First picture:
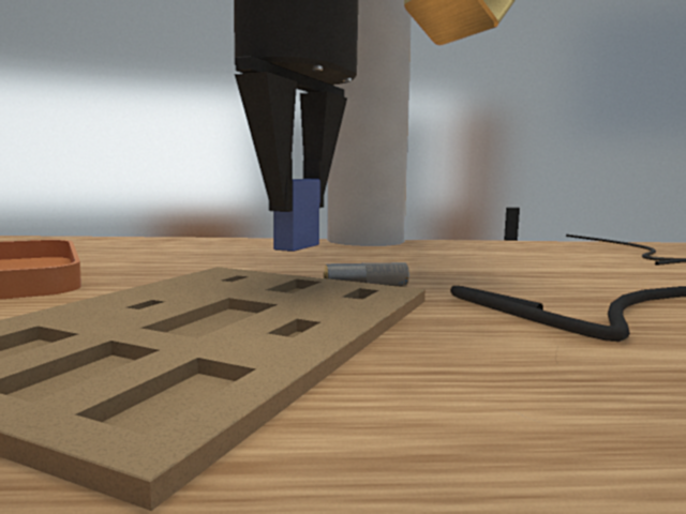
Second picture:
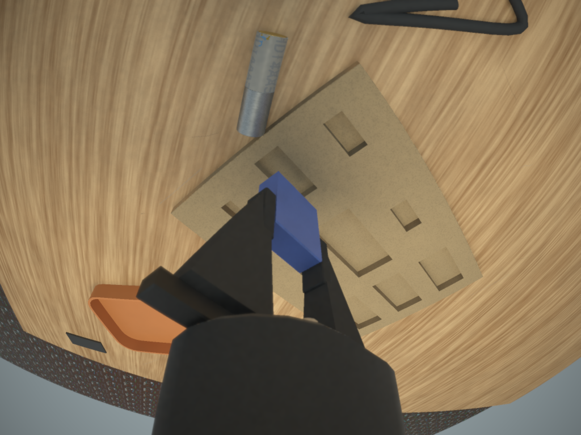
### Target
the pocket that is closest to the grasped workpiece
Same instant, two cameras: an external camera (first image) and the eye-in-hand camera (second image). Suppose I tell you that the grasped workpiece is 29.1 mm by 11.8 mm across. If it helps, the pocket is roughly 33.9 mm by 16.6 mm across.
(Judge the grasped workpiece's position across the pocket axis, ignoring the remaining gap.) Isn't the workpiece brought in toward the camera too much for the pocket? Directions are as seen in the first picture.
Yes
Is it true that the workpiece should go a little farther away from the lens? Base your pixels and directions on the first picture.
Yes
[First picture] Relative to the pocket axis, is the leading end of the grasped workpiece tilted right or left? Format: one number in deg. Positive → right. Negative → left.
0
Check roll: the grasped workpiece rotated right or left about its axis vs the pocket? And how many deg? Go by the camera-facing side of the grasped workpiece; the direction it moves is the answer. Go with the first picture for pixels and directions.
0°
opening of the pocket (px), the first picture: (294, 285)
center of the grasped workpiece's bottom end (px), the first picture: (297, 247)
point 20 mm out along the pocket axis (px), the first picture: (294, 249)
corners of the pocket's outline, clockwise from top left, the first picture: (264, 290), (296, 278), (322, 281), (292, 293)
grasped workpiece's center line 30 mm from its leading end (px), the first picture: (297, 191)
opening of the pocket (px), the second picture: (286, 176)
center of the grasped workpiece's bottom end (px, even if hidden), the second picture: (288, 197)
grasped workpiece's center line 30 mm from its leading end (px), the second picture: (288, 238)
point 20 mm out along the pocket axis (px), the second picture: (286, 197)
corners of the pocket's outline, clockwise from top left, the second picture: (254, 164), (277, 145), (317, 188), (294, 203)
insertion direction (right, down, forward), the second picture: [0.00, -0.62, 0.79]
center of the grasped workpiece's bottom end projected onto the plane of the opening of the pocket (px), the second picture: (288, 174)
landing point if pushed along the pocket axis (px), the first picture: (296, 286)
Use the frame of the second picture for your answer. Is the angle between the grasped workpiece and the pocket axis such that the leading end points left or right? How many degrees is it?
0°
